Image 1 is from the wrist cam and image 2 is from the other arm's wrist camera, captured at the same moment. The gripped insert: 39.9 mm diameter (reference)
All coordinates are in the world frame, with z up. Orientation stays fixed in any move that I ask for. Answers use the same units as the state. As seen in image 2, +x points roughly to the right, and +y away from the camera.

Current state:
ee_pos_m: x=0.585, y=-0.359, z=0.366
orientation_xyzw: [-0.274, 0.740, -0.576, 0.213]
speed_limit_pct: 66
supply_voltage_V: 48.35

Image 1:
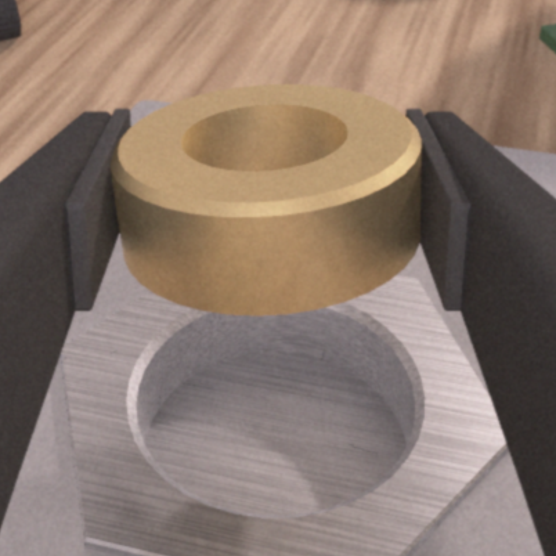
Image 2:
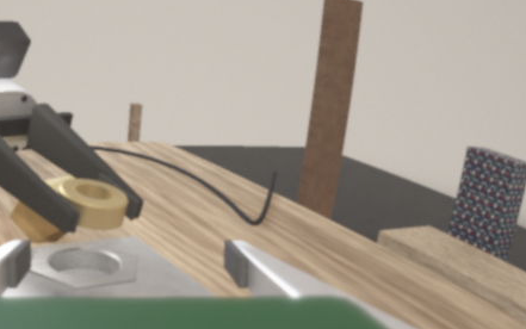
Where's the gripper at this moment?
x=0.585, y=-0.359, z=0.366
